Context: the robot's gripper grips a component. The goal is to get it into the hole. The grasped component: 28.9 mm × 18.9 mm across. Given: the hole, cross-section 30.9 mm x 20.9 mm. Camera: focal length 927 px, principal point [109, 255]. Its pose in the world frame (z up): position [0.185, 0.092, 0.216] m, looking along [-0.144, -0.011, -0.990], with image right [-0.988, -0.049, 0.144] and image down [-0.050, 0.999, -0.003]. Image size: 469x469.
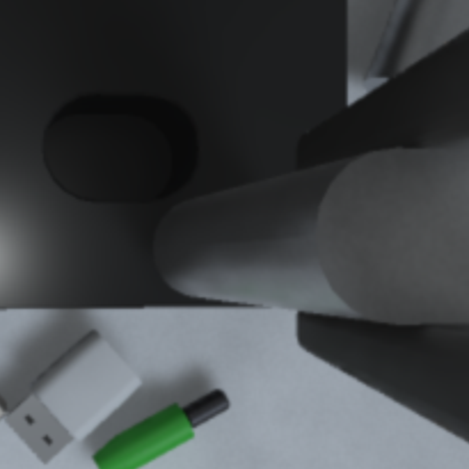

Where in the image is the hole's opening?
[123, 147]
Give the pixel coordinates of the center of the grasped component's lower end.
[226, 247]
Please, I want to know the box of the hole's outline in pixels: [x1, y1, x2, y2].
[45, 93, 198, 200]
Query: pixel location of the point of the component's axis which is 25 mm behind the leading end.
[270, 245]
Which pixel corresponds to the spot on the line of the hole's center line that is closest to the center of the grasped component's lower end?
[129, 142]
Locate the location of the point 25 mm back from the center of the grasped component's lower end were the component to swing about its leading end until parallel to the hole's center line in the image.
[266, 246]
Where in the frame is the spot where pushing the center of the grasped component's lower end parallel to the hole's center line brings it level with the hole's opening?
[215, 248]
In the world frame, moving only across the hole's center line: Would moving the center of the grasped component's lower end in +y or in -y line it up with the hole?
-y
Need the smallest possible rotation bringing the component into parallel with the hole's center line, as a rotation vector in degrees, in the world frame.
[0, 1, 0]
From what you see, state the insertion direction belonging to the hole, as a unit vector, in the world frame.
[0.00, 0.00, -1.00]
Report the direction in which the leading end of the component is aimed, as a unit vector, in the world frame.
[0.03, 0.01, -1.00]
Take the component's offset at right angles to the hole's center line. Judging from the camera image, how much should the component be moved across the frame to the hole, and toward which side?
18.9 mm toward the left
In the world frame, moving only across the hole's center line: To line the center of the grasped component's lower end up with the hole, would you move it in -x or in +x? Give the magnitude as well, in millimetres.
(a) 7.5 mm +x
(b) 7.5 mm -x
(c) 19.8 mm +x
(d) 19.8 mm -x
c
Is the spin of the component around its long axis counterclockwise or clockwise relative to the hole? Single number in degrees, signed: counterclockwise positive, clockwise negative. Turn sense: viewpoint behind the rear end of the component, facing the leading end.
0
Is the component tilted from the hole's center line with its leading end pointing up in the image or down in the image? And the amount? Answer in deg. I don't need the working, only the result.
0°
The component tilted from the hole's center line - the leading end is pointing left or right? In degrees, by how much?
1° left
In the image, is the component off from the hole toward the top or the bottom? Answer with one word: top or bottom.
bottom
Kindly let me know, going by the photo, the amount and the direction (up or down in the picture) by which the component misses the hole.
Down, 20.0 mm
